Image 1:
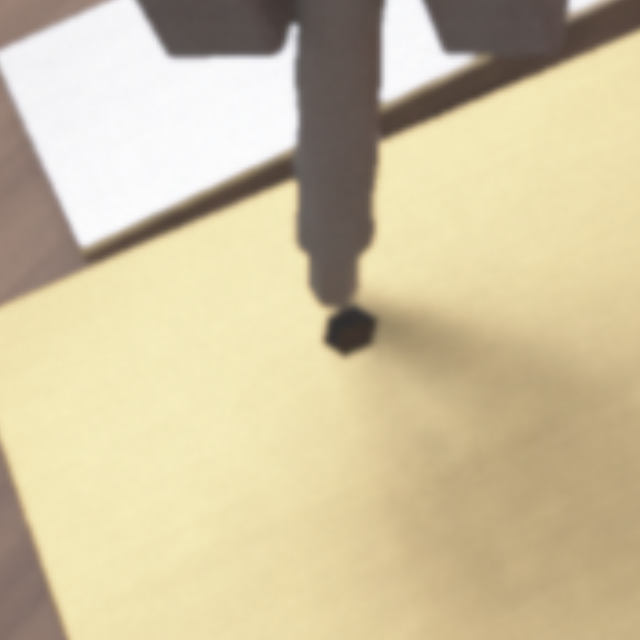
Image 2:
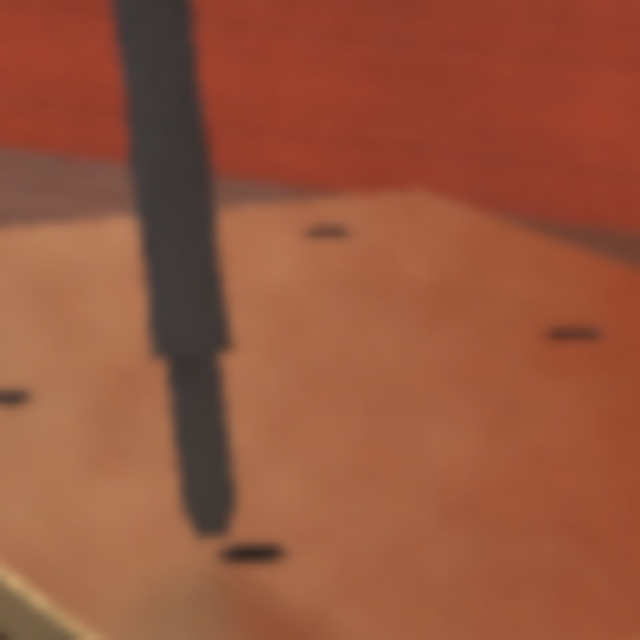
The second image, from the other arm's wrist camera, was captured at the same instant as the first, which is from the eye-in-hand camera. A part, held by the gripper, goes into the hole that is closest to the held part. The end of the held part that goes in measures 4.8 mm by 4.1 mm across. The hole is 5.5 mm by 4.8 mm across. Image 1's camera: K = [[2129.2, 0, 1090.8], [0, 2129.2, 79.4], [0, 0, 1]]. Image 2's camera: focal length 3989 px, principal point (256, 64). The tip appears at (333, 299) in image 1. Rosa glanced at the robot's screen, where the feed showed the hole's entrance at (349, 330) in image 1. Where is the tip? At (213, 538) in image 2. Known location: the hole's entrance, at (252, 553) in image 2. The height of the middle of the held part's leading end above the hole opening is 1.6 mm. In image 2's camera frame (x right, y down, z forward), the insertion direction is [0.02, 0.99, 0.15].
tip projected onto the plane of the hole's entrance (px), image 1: (337, 305)
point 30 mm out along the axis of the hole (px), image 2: (243, 152)
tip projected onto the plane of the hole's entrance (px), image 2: (213, 559)
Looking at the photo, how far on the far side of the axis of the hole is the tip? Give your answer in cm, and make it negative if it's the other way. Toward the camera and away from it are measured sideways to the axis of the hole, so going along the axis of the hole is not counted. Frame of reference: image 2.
-0.13
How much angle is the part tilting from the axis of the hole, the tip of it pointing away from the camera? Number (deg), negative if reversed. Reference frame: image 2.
-14.3
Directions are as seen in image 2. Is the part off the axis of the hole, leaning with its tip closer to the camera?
yes
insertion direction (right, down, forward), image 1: [-0.06, 0.45, 0.89]
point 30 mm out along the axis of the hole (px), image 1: (263, 209)
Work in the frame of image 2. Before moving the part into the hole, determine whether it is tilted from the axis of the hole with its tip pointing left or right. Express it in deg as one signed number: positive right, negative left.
5.4
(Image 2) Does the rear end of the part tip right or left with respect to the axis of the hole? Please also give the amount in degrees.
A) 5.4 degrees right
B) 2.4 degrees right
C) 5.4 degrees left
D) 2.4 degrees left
C
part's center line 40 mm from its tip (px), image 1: (338, 80)
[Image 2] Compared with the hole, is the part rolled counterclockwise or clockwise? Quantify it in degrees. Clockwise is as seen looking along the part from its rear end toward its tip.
clockwise, 21.3 degrees
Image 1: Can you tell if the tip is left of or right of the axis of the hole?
left
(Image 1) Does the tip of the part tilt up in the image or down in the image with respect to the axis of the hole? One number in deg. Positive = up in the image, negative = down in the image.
-7.0
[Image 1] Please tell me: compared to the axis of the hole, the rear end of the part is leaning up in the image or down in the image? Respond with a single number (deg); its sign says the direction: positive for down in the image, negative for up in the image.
-7.0
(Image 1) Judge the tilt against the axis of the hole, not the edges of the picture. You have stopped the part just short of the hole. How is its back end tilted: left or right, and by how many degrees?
Right, 13.4°
